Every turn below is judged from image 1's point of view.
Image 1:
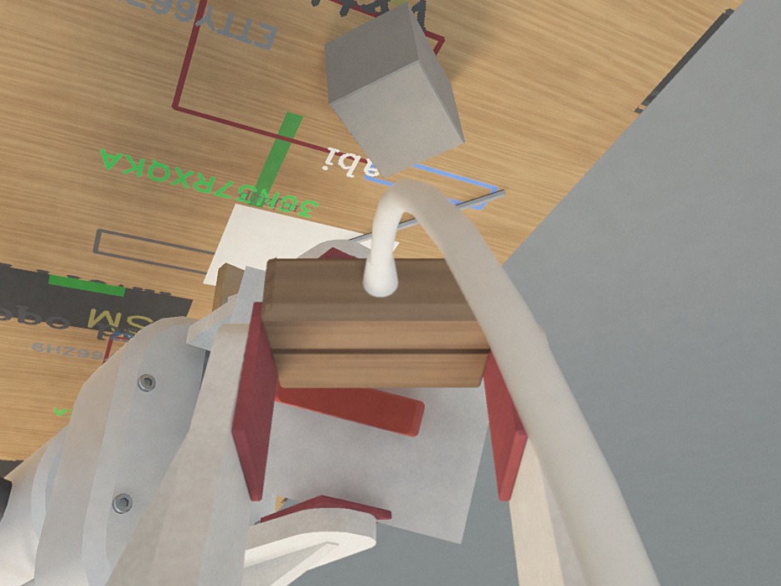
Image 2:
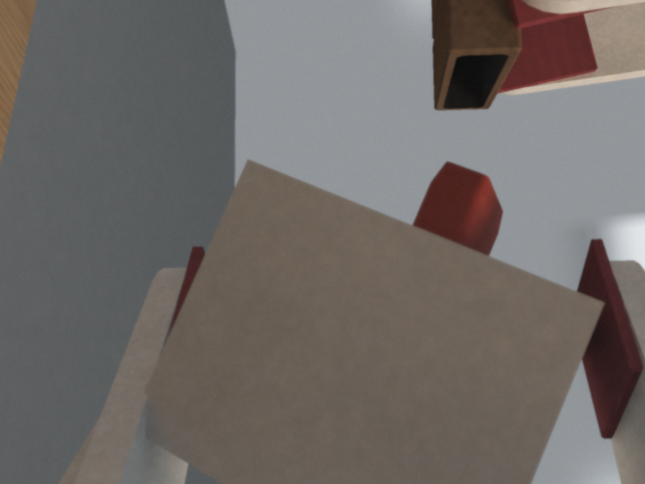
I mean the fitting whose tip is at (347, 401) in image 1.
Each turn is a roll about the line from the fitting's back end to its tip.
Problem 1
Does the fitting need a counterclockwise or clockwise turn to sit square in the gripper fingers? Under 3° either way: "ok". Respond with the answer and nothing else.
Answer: counterclockwise
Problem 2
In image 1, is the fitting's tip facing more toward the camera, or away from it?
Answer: toward
